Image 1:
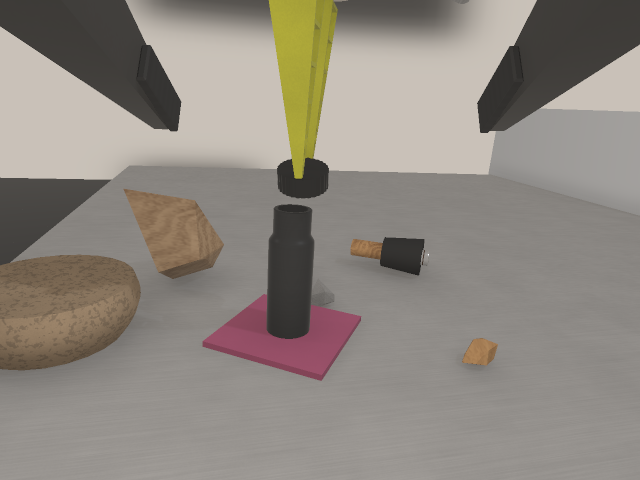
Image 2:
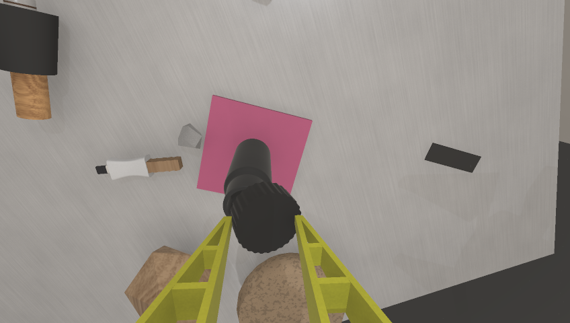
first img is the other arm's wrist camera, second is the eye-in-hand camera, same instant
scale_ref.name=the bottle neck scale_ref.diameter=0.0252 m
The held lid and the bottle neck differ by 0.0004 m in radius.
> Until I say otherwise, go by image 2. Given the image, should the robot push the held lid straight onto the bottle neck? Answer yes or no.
No. Swing the held lid's back end 18° left, pivoting on its leading end. Move the held lid 8.4 mm left and 8.2 mm away from the camera. Then slide it straight on.
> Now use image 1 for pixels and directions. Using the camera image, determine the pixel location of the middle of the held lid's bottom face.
(303, 186)
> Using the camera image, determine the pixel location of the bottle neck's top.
(293, 208)
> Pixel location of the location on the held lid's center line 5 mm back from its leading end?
(303, 178)
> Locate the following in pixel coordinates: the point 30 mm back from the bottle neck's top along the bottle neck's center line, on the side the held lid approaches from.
(295, 161)
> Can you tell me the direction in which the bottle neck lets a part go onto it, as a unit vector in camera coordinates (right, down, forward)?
[-0.06, 0.95, 0.30]
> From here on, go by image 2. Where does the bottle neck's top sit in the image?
(245, 206)
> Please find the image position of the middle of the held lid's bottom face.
(261, 210)
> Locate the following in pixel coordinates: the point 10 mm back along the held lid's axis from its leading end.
(268, 221)
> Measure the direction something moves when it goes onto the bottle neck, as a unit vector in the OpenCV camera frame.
[-0.07, -0.35, 0.94]
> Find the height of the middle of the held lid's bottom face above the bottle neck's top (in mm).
16.8 mm
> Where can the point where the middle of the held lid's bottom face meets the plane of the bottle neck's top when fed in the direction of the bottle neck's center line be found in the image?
(262, 194)
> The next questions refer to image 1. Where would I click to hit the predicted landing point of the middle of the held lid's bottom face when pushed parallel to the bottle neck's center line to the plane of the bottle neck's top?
(301, 212)
